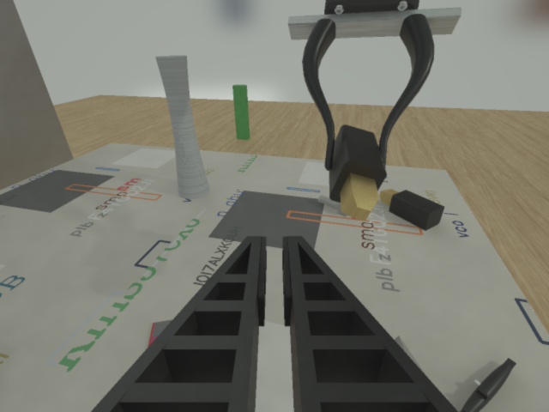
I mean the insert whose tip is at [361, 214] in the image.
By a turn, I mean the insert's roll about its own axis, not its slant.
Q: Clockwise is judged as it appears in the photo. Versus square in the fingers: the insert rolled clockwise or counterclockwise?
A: Clockwise

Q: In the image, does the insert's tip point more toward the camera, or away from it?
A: Toward

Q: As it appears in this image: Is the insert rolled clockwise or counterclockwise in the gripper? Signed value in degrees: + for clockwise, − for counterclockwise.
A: 17.5
